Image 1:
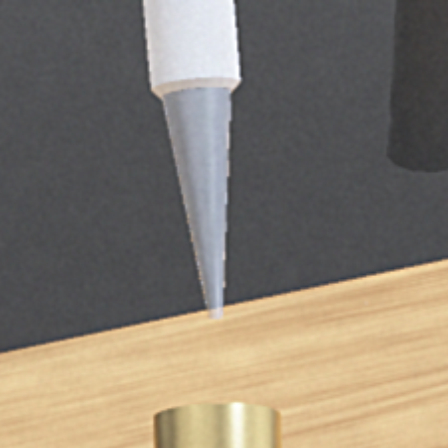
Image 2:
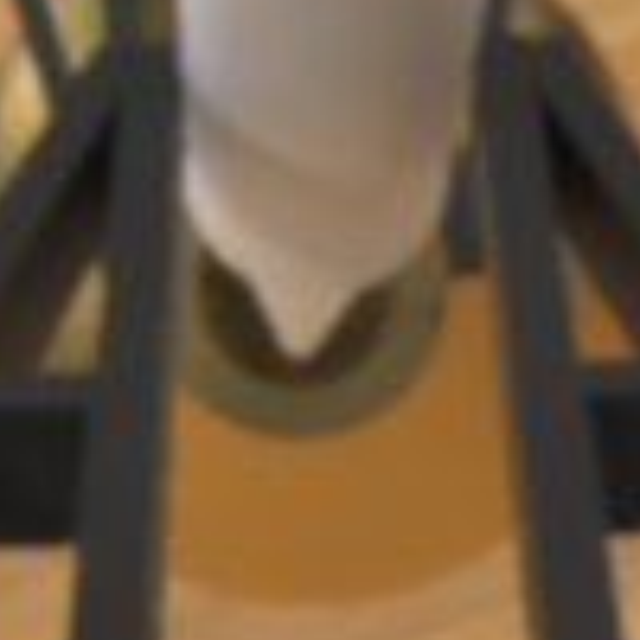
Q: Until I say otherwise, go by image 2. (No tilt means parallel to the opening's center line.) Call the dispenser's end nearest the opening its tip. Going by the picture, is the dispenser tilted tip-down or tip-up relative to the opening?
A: tip-down

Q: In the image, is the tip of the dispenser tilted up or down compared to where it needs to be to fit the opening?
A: down

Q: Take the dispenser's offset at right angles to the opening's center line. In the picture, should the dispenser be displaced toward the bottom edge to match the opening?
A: No

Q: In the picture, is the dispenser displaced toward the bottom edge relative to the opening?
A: Yes

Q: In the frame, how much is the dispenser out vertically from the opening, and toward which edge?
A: 1.8 mm, toward the bottom edge

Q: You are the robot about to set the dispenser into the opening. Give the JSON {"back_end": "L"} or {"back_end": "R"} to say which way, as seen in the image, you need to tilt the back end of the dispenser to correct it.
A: {"back_end": "L"}

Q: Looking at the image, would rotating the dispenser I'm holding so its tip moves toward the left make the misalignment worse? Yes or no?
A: Yes

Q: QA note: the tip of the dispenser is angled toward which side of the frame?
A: Left
